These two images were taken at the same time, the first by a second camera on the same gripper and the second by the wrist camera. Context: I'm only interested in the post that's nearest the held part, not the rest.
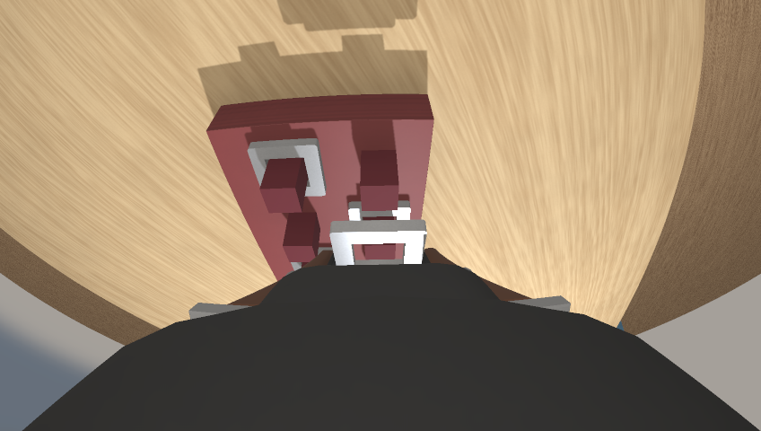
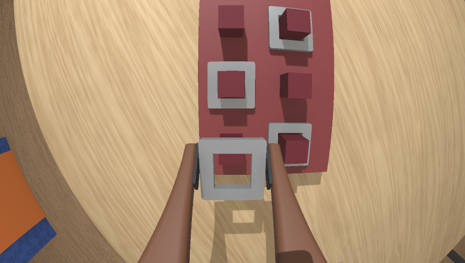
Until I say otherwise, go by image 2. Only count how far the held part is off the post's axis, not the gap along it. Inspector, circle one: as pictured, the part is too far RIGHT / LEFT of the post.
Right
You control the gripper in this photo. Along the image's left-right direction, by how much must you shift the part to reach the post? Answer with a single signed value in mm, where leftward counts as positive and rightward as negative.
+0.8 mm
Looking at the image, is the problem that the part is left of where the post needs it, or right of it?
It's right of it.
